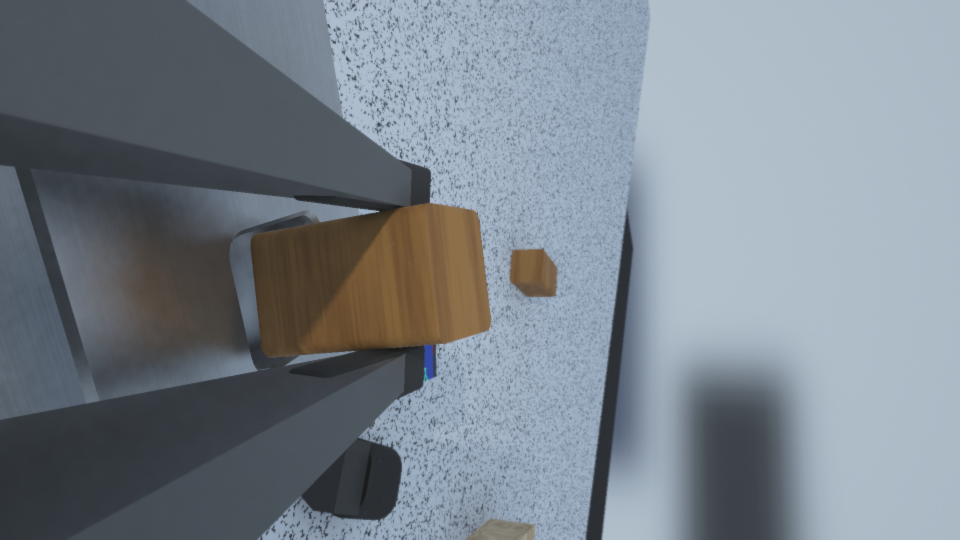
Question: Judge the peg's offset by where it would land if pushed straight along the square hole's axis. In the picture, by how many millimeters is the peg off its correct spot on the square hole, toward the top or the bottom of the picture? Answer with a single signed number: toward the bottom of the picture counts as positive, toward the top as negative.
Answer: +0.8 mm
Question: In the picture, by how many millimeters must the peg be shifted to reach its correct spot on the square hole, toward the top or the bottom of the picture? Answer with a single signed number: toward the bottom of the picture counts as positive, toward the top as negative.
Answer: -0.8 mm
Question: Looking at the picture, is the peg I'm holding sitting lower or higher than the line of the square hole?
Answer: lower
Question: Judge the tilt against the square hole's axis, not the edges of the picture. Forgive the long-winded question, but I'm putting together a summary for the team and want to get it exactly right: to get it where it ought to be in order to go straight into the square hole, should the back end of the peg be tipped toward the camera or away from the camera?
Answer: Away
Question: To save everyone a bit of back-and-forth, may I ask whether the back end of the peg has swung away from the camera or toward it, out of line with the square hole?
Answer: Toward
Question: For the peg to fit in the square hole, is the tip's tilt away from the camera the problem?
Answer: Yes
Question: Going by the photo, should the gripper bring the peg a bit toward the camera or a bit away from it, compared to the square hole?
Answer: A bit away from the camera, 1.0 mm.
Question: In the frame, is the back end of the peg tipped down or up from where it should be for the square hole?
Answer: up
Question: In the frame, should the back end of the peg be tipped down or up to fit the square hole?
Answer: down
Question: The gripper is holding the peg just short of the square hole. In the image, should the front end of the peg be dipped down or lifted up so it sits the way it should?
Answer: up
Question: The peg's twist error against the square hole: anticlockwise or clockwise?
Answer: The twist error is clockwise.
